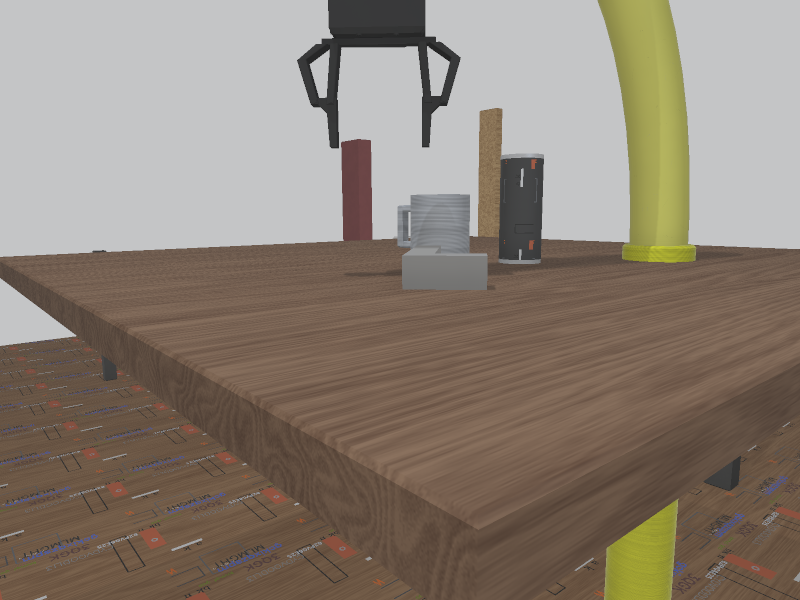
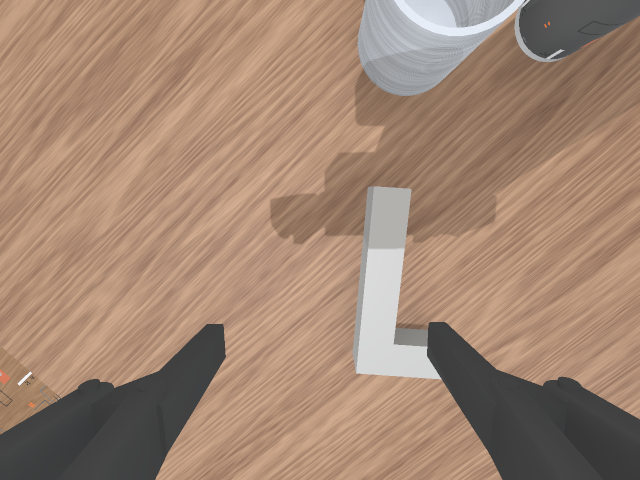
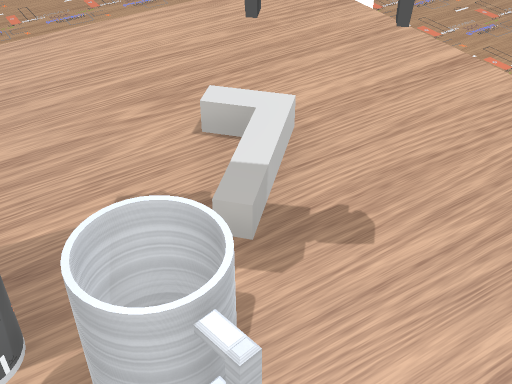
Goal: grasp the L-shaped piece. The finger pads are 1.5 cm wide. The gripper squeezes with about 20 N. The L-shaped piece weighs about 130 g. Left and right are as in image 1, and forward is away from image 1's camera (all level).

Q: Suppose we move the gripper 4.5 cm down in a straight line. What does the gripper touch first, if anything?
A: Nothing
